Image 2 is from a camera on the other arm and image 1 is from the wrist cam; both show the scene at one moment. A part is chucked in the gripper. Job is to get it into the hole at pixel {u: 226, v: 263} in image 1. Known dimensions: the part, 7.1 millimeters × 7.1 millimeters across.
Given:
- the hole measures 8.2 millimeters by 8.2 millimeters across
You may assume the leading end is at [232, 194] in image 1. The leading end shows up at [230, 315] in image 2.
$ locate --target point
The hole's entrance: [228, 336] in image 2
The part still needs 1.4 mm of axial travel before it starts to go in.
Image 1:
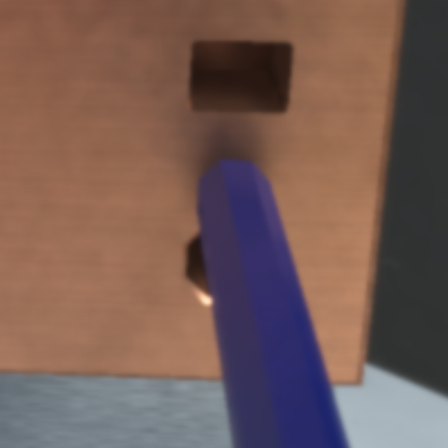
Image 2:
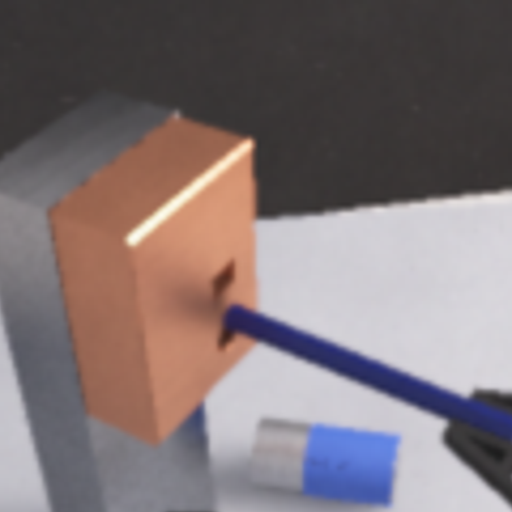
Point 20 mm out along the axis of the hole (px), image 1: [240, 335]
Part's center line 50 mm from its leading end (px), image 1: [278, 398]
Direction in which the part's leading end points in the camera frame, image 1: [0.08, -0.40, 0.91]
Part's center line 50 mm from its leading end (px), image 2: [402, 386]
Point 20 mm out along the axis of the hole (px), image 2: [292, 363]
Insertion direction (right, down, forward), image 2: [-0.86, -0.39, 0.34]
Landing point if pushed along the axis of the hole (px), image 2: [226, 314]
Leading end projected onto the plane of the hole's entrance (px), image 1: [231, 190]
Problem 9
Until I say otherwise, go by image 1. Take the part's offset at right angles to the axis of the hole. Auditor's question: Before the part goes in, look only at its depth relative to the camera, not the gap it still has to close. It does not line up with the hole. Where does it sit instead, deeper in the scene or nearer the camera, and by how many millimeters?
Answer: Nearer the camera, 7 mm
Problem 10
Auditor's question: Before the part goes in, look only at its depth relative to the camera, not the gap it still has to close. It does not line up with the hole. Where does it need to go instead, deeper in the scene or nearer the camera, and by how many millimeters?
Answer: Deeper in the scene, 7 mm
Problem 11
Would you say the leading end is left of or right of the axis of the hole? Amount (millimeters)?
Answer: Right, 2 mm
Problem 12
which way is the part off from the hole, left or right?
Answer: right
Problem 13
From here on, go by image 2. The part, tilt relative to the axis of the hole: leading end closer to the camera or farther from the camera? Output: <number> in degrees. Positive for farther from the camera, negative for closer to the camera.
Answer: 0
